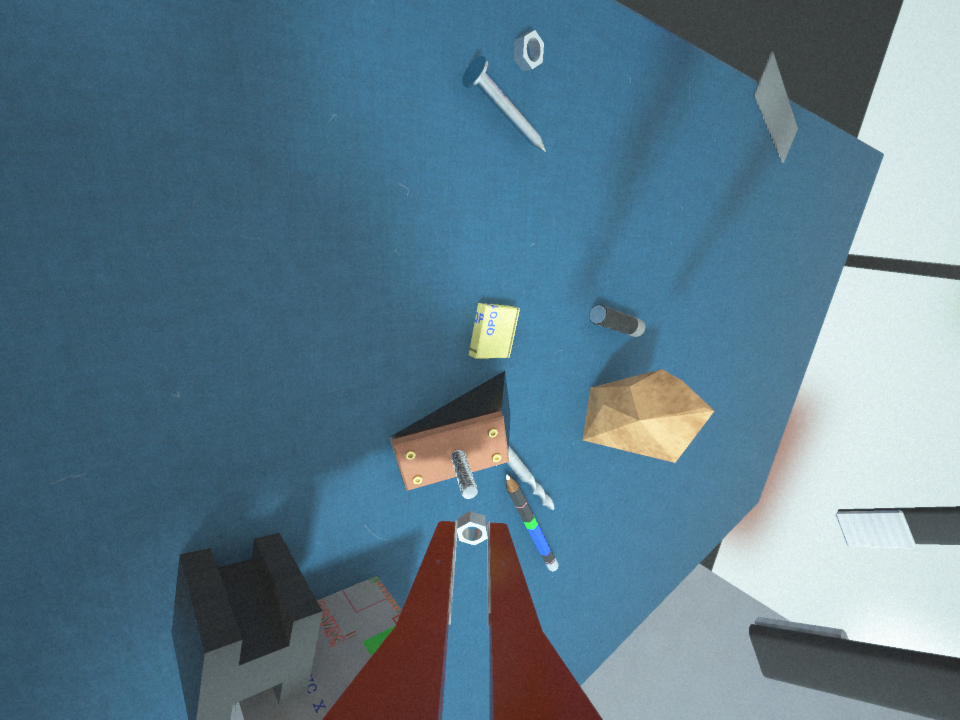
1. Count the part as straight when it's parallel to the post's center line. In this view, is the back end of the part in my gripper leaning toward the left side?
Yes

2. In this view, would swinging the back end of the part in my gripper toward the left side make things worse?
Yes

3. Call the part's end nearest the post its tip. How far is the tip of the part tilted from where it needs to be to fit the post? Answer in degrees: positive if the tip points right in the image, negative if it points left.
+14°

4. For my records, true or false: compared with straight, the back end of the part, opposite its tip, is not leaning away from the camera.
True

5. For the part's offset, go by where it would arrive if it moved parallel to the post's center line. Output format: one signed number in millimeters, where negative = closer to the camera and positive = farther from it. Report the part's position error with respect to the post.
4.2

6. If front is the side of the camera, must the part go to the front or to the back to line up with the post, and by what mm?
To the front, 4.2 mm.

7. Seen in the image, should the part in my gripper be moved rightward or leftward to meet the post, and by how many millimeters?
Rightward, 2.1 mm

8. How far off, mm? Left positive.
2.1 mm
